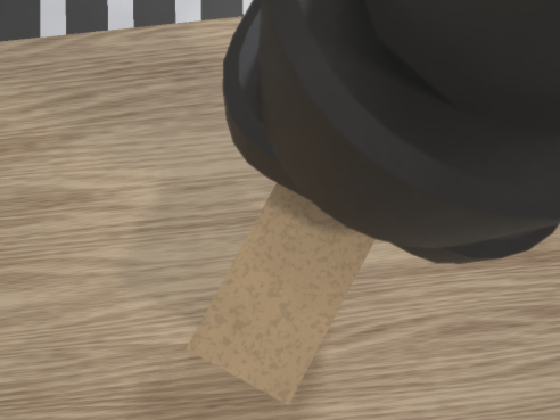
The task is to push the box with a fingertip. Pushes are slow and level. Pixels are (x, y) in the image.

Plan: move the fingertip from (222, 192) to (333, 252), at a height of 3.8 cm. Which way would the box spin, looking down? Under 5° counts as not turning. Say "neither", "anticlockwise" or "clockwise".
clockwise
